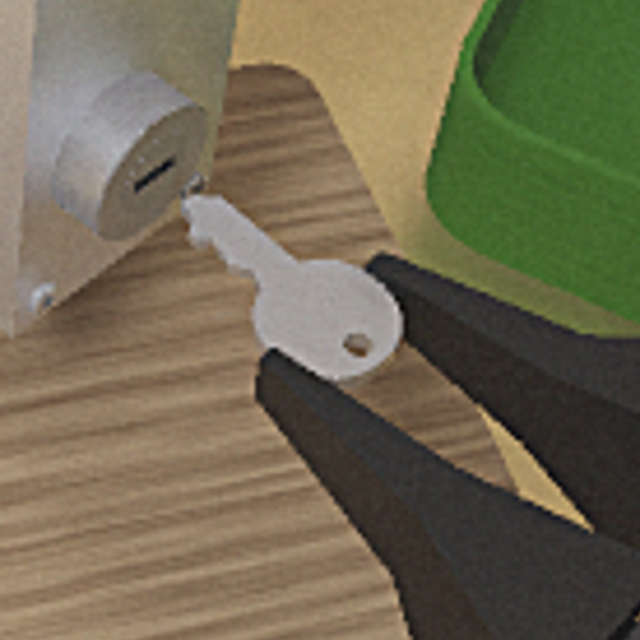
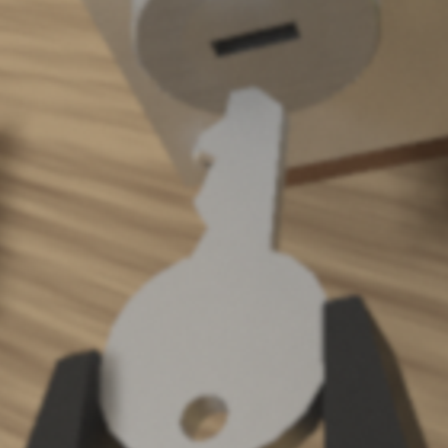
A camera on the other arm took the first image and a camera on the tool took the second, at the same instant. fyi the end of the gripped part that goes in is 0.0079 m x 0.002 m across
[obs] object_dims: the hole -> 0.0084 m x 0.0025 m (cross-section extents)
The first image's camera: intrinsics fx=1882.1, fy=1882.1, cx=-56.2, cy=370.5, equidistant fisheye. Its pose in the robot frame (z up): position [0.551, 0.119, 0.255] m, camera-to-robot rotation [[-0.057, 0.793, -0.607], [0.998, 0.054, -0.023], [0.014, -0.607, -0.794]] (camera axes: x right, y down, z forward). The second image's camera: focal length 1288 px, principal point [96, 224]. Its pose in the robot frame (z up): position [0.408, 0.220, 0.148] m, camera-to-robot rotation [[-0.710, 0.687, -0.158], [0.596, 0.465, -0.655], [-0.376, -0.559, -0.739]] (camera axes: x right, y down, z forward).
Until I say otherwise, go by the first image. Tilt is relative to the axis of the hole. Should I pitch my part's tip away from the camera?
No.
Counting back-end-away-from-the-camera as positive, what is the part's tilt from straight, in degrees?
-4 degrees
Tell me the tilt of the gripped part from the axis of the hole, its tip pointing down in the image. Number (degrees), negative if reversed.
-4
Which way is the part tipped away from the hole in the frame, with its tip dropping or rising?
rising
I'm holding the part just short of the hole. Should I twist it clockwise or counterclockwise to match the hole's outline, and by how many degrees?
Clockwise, 4 degrees.
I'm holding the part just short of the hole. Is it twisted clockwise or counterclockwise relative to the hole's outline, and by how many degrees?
Counterclockwise, 4 degrees.
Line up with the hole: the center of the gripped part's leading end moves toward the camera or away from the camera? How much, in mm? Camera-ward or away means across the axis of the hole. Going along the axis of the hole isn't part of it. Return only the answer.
1 mm away
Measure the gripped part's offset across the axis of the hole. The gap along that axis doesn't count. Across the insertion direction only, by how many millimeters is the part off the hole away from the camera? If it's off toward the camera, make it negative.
-1 mm
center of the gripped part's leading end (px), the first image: [186, 203]
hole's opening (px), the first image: [154, 174]
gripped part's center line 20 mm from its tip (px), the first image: [286, 289]
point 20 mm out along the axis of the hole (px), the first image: [260, 252]
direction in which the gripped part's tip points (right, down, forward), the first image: [-0.61, -0.62, 0.49]
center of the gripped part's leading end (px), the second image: [247, 96]
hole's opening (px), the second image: [255, 39]
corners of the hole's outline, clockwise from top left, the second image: [208, 41], [295, 20], [301, 38], [216, 58]
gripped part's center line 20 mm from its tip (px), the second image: [227, 278]
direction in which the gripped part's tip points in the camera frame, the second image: [0.15, -0.81, 0.57]
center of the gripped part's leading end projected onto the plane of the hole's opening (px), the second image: [246, 41]
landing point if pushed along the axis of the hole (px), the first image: [150, 176]
